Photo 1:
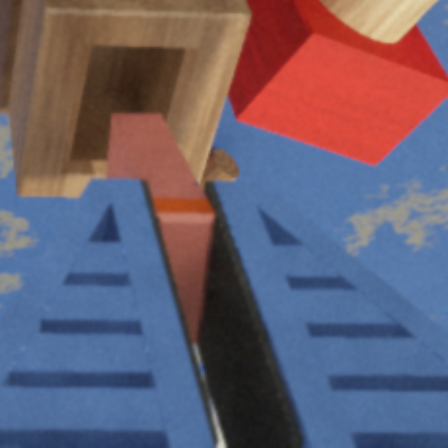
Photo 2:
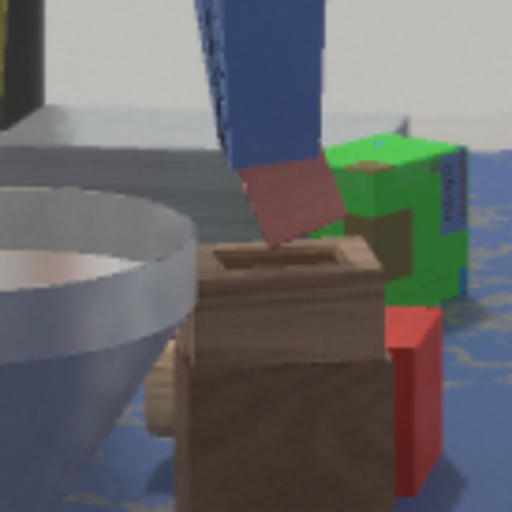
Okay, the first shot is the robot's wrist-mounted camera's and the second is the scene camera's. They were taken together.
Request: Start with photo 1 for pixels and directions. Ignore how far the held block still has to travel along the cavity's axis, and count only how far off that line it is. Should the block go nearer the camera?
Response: Yes

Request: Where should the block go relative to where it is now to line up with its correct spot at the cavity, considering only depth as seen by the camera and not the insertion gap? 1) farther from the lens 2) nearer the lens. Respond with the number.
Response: 2

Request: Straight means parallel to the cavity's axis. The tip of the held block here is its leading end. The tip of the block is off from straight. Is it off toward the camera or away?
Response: away

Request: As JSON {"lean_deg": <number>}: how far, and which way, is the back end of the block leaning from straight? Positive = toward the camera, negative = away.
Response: {"lean_deg": 20}

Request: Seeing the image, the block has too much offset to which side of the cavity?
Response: The left

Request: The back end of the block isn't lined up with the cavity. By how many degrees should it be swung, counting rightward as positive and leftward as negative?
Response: -6°
